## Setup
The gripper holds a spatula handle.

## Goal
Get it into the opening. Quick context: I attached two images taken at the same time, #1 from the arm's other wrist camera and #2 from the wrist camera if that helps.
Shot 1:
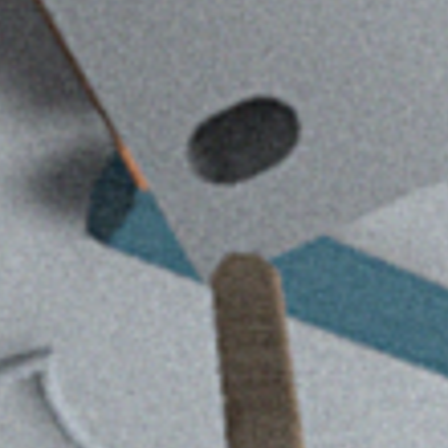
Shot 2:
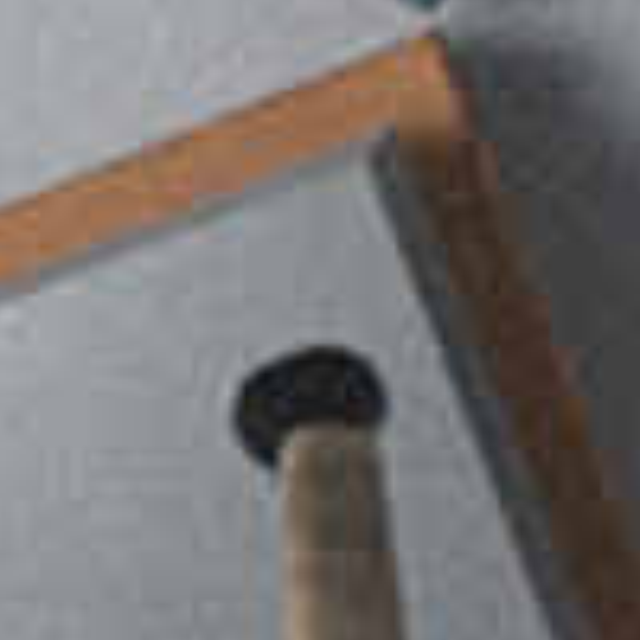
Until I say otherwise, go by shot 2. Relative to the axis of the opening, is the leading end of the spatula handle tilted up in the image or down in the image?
Up
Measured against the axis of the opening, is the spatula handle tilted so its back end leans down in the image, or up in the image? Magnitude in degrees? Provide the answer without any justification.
Down, 5°
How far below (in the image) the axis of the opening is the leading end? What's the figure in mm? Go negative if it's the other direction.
-2.5
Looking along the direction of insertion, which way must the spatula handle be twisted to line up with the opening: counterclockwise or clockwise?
counterclockwise
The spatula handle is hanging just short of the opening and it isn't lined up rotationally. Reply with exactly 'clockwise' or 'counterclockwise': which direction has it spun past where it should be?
clockwise
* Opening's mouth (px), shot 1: (243, 142)
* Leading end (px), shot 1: (242, 261)
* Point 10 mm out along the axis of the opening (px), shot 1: (257, 184)
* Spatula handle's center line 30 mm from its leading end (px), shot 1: (260, 405)
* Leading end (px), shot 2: (331, 442)
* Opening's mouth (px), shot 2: (309, 411)
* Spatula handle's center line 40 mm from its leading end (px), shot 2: (343, 599)
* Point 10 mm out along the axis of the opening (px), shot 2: (299, 432)
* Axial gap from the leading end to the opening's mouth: 23.2 mm
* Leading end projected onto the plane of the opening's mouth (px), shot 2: (353, 390)
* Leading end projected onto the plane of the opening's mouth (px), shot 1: (211, 159)
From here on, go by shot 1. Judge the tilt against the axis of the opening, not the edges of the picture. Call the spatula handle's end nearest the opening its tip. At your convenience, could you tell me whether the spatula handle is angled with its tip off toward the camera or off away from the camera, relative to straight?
Away
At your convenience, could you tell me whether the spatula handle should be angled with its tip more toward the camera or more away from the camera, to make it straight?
Toward
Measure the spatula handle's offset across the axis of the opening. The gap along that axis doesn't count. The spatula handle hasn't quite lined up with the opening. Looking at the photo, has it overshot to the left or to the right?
It has overshot to the left.
